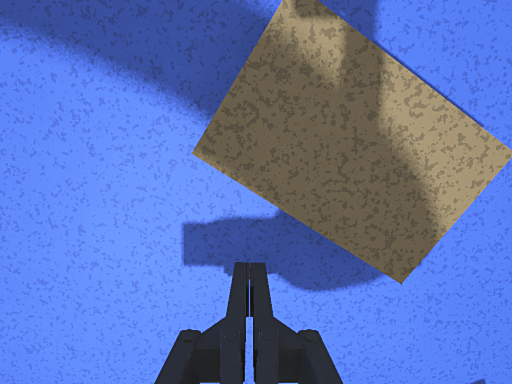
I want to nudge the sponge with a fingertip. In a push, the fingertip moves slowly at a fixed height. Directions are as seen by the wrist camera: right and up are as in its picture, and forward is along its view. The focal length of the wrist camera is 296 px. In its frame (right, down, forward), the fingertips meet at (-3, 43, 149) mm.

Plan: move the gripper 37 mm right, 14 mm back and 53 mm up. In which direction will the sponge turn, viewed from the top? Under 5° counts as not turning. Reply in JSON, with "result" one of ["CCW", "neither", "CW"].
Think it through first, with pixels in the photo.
The push goes from (249, 277) to (329, 170).
In the photo, it goes mostly up.
The center of mass is at (343, 148).
The push's line passes through the center of mass.
Pushing up, through the center of mass, slides it with almost no turn.
Answer: {"result": "neither"}

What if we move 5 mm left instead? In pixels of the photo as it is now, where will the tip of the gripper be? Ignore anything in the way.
(240, 277)

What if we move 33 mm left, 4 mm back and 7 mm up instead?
(181, 266)
